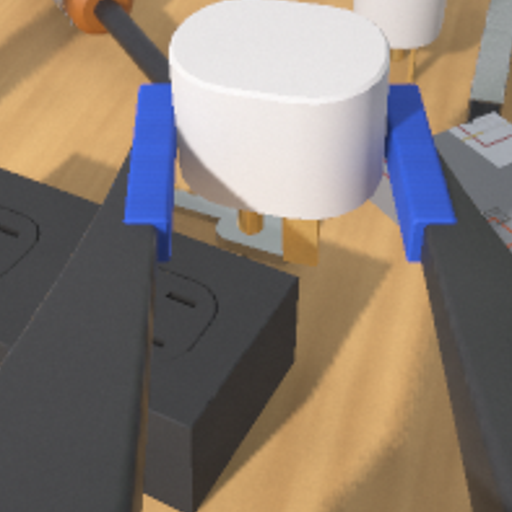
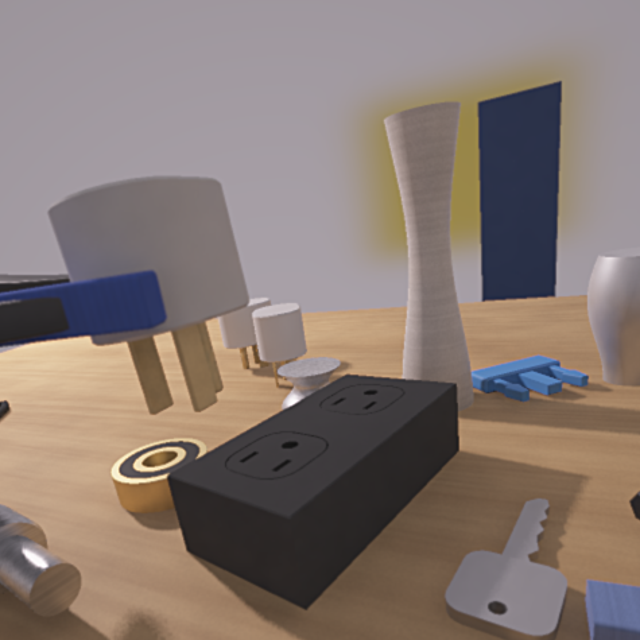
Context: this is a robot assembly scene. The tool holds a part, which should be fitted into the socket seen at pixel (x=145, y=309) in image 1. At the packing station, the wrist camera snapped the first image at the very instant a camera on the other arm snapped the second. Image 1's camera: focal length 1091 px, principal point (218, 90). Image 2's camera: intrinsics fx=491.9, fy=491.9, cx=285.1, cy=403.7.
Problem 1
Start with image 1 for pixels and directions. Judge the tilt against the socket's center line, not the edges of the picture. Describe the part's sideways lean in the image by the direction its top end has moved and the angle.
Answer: Left, 3°
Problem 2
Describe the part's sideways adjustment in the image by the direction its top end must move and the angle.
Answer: Right, 3°
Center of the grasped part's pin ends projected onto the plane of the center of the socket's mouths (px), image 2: (223, 505)
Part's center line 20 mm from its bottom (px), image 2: (172, 312)
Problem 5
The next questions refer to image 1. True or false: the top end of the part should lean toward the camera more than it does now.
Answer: False
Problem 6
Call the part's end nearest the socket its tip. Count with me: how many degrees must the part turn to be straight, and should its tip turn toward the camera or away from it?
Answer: 5 degrees, toward the camera.
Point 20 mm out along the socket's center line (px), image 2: (265, 388)
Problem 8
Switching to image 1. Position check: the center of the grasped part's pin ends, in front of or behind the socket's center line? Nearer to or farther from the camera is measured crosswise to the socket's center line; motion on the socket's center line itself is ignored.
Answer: In front
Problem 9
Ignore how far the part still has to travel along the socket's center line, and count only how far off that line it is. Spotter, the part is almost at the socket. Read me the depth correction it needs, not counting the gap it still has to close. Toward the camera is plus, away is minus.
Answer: -8 mm
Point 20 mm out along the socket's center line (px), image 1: (141, 236)
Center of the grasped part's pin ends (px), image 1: (281, 233)
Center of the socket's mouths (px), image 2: (276, 453)
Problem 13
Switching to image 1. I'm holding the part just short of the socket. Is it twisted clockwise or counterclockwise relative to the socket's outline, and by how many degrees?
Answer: Counterclockwise, 12 degrees.
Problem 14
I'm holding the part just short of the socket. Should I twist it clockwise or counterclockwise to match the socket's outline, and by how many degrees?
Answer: Clockwise, 12 degrees.
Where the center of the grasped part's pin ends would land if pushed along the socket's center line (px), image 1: (277, 336)
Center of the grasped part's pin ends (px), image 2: (198, 400)
